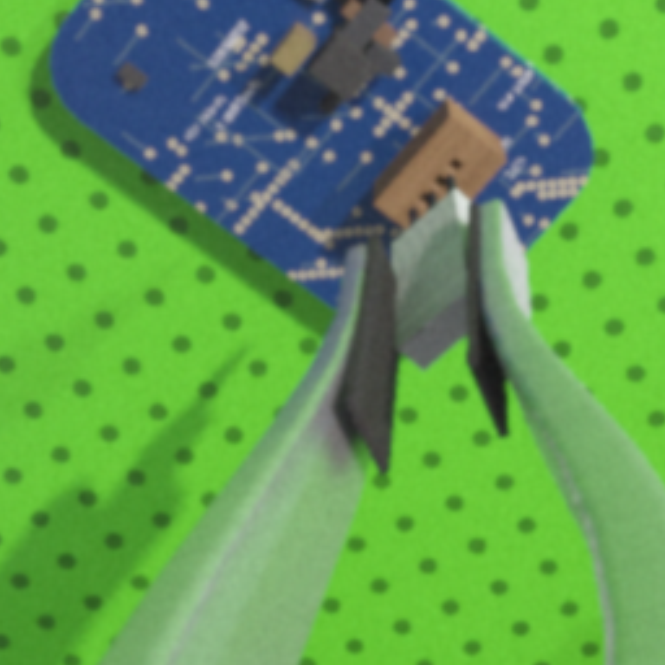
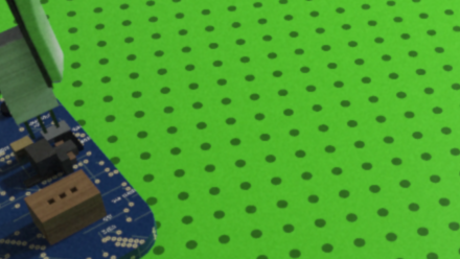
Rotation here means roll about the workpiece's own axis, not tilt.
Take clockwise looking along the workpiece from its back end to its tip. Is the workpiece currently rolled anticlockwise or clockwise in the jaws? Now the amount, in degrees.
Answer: Anticlockwise, 23 deg
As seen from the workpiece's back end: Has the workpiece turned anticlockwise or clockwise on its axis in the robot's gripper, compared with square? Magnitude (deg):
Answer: Anticlockwise, 23 deg
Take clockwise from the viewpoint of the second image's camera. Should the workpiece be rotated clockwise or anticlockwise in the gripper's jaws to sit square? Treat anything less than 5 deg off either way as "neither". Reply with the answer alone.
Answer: Clockwise
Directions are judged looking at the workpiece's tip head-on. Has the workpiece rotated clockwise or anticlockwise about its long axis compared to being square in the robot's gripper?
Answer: Clockwise
